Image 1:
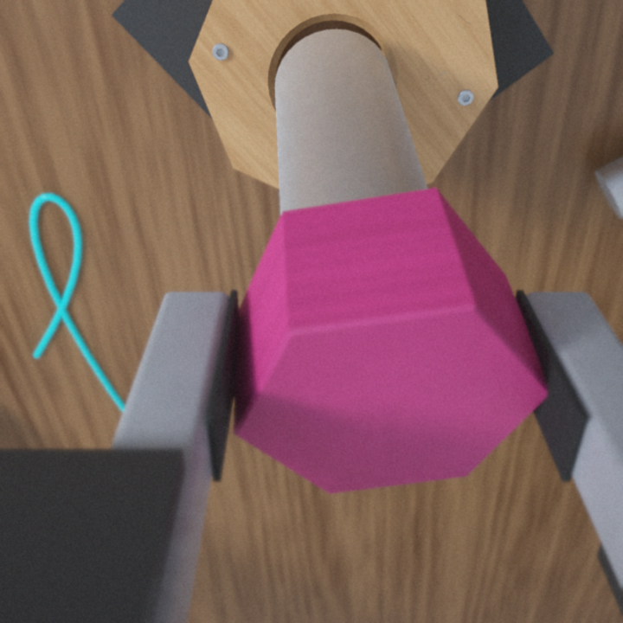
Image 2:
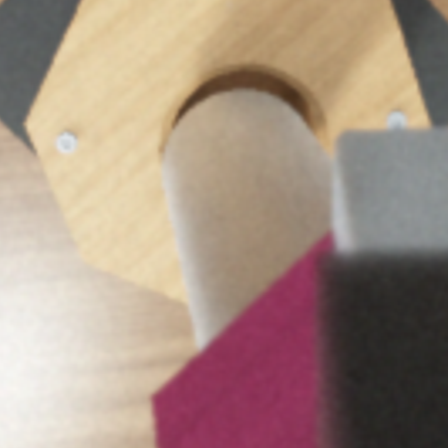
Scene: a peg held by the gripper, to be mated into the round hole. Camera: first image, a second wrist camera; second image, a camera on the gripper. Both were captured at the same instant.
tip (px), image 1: x=333, y=87
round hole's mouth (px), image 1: x=332, y=82
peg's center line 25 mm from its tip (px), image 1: x=342, y=141
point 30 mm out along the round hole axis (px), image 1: x=339, y=128
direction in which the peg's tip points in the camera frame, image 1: [-0.06, -0.70, 0.71]
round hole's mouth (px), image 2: x=244, y=145
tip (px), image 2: x=239, y=165
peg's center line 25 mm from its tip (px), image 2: x=266, y=224
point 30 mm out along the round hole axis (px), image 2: x=254, y=220
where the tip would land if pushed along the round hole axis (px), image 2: x=237, y=147
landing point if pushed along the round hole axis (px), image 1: x=331, y=77
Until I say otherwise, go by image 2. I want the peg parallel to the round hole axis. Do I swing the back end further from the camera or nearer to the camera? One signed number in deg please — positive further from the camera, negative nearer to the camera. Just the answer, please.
2
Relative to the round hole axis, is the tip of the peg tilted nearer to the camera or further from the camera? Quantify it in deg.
2° further
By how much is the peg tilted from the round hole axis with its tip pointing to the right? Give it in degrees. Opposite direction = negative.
-8
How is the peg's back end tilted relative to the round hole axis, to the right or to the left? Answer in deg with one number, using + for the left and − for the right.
-8
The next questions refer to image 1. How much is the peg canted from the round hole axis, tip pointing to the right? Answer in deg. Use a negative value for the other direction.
-1
